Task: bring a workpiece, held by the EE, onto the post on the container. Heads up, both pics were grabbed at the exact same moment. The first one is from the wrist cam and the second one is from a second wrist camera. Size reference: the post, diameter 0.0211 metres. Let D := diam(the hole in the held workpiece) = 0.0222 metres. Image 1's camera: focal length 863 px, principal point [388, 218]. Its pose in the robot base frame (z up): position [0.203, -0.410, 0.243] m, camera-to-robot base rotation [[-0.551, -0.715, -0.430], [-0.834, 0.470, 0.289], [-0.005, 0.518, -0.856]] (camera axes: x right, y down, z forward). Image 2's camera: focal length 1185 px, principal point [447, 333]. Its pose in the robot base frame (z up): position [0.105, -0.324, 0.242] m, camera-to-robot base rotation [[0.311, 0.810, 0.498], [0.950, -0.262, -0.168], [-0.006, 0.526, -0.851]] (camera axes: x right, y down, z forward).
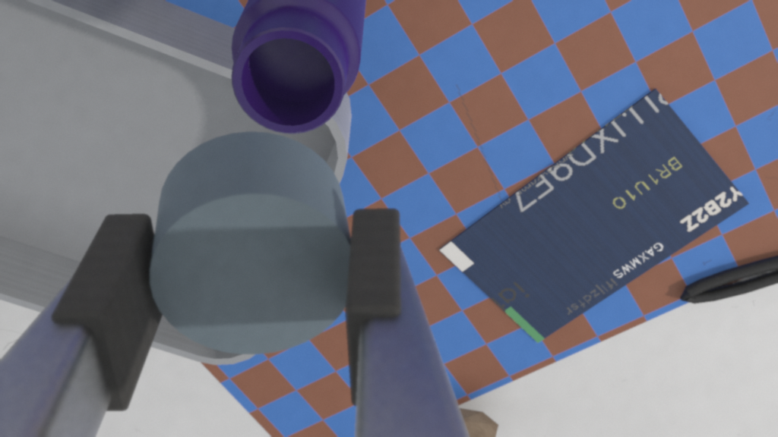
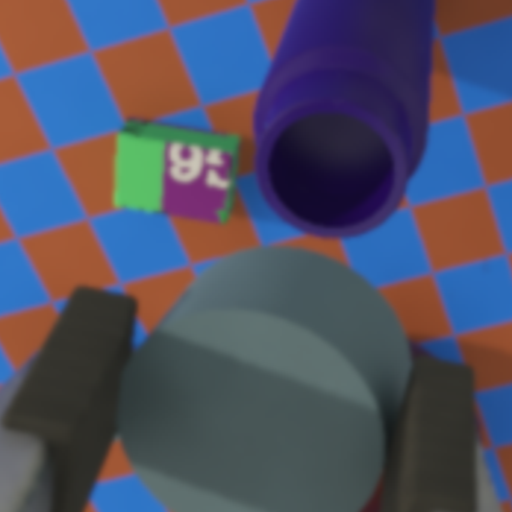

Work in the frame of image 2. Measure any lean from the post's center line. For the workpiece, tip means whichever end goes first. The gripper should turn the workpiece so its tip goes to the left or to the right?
So the tip goes to the left.

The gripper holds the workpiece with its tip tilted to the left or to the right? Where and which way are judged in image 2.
The tip is tilted to the right.

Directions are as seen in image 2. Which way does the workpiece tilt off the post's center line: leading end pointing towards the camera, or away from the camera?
Away

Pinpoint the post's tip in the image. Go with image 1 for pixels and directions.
[288, 83]

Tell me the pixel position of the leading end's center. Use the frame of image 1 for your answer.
[252, 210]

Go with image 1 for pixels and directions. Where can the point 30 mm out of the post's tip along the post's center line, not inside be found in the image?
[268, 157]

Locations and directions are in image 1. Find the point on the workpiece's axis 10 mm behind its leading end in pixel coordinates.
[254, 253]

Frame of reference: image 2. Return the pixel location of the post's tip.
[331, 171]

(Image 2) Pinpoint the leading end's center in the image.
[290, 357]

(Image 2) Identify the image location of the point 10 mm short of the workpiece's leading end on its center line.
[264, 405]

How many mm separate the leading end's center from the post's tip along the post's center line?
46.7 mm

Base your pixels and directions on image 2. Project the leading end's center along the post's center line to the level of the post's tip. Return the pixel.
[331, 173]

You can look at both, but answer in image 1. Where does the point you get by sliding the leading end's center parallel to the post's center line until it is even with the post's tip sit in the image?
[288, 82]
